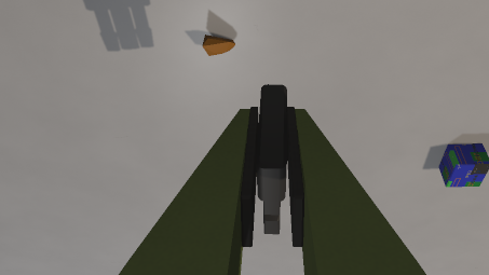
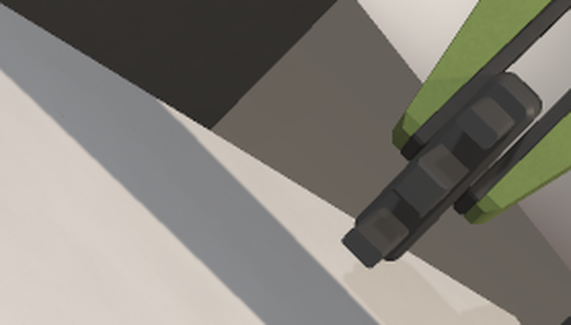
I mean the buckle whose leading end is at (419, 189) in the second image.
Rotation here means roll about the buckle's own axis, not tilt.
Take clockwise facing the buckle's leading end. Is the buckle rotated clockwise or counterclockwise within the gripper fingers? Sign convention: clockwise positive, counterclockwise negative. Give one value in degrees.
-2
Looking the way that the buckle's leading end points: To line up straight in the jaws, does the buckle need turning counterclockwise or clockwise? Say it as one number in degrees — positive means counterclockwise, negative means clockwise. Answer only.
+2
